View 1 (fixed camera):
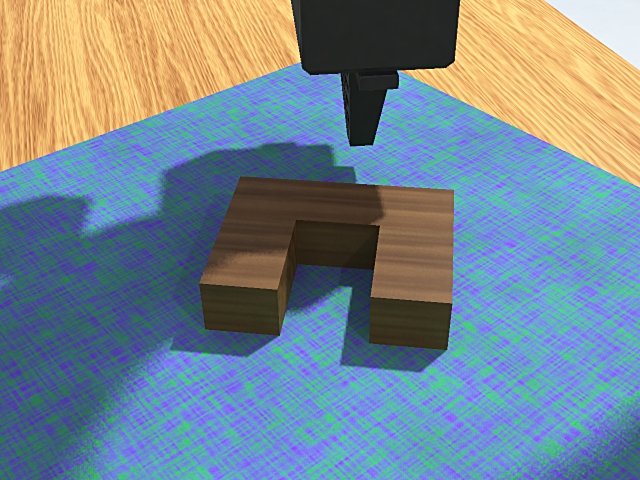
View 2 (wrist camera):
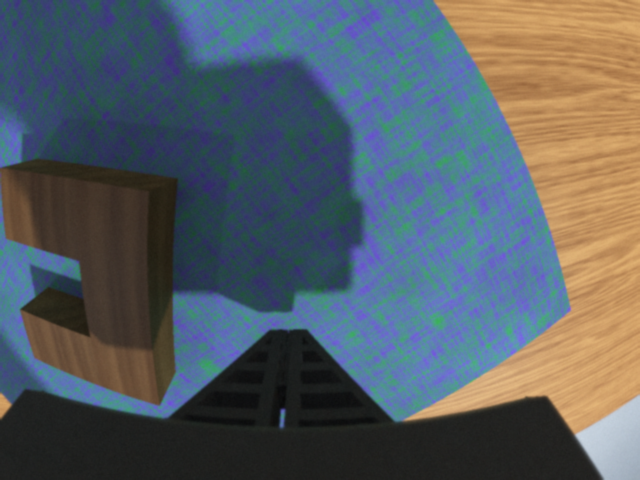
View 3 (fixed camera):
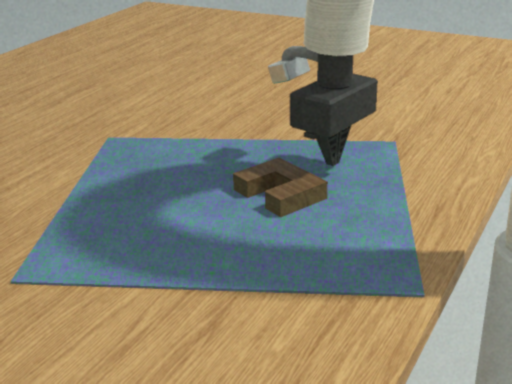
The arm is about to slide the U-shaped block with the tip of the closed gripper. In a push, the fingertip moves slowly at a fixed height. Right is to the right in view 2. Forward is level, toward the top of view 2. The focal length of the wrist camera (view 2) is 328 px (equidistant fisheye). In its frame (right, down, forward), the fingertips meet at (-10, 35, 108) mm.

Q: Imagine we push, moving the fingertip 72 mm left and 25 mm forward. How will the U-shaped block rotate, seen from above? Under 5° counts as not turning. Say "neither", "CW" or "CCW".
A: CCW
